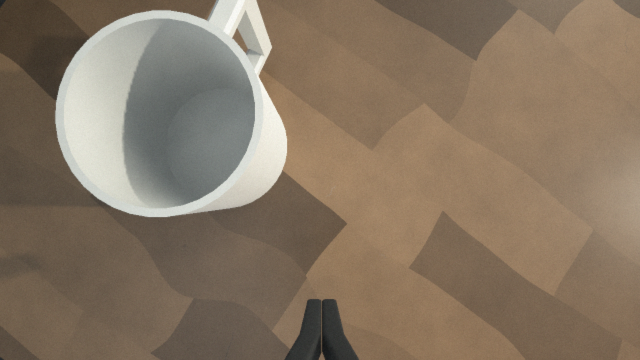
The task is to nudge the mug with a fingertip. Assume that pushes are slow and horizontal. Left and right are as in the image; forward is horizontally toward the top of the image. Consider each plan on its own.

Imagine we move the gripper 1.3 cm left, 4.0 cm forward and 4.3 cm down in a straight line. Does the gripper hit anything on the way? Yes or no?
No

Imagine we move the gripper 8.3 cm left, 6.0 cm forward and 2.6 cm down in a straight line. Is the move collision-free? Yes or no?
No

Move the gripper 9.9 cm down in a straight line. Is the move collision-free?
Yes.
